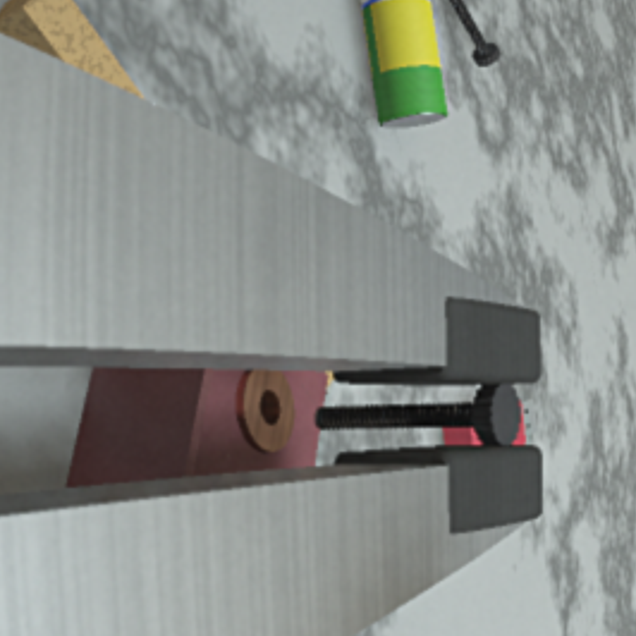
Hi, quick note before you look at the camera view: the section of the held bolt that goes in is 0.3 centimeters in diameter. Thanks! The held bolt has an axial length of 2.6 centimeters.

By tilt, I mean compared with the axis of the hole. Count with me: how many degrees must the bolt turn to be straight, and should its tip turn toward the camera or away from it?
5.9 degrees, toward the camera.

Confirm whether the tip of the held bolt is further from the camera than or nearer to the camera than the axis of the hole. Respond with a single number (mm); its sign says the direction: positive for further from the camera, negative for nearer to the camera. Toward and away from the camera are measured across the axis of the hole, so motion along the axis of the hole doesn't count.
1

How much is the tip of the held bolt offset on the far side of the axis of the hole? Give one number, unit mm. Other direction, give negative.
1

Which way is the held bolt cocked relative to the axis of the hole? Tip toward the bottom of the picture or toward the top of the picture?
up

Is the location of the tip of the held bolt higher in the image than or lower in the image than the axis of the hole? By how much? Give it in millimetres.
2 mm lower
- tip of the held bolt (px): [320, 418]
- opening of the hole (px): [270, 407]
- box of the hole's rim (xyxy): [259, 389, 280, 425]
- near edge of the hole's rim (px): [259, 408]
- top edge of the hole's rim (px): [268, 389]
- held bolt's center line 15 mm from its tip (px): [424, 415]
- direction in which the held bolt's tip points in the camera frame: [-0.85, -0.04, 0.52]
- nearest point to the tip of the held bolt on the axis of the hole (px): [316, 402]
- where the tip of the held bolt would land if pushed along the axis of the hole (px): [274, 423]
